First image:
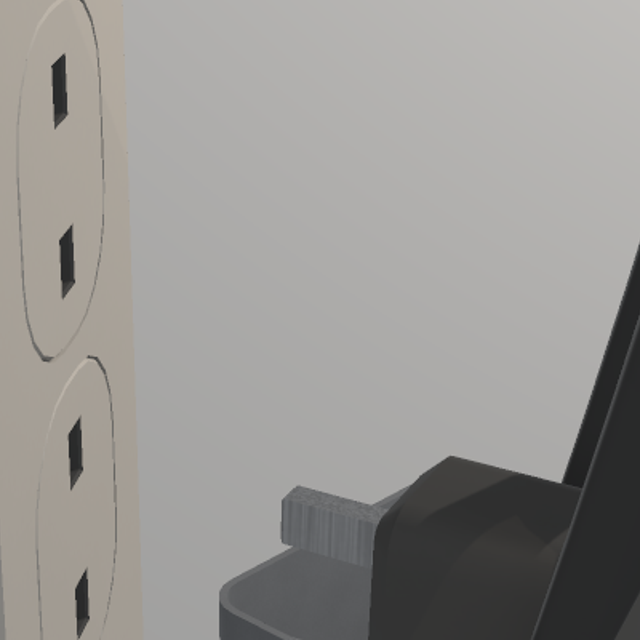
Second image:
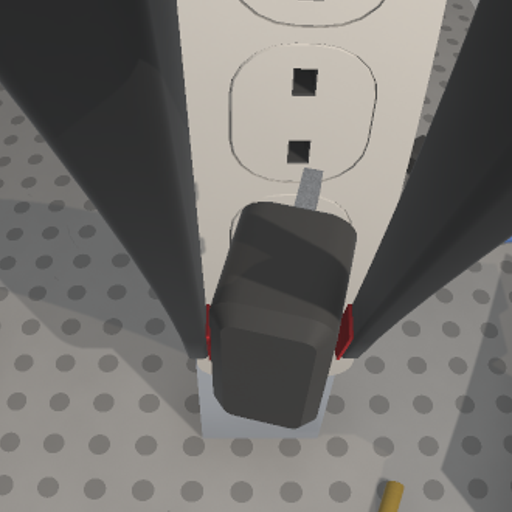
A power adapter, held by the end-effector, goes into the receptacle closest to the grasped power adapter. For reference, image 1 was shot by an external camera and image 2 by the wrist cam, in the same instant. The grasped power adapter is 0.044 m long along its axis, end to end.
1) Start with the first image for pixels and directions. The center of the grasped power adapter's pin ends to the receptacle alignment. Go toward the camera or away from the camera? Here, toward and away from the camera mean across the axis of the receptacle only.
toward
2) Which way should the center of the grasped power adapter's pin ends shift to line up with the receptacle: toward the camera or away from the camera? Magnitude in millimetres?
2.6 mm toward
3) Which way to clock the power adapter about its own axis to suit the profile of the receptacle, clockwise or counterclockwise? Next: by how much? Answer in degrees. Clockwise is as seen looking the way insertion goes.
0°
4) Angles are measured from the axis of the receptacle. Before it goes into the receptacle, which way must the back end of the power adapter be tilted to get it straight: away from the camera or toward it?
The back end must be tilted 12° away from the camera.
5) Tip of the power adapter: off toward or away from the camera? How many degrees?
Away, 12°
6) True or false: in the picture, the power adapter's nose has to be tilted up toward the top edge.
False
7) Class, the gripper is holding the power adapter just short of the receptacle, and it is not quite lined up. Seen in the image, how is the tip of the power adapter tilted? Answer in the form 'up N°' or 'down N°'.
up 9°
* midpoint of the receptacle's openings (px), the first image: (79, 529)
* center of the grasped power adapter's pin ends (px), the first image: (283, 589)
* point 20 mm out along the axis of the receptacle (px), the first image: (230, 545)
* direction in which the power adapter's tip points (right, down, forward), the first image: [-0.87, -0.19, 0.45]
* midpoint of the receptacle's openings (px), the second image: (301, 118)
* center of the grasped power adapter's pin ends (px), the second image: (308, 212)
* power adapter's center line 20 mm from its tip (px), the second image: (290, 282)
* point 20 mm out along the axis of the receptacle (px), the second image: (308, 173)
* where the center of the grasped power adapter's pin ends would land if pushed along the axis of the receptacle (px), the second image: (299, 135)
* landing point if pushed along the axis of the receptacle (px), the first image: (80, 568)
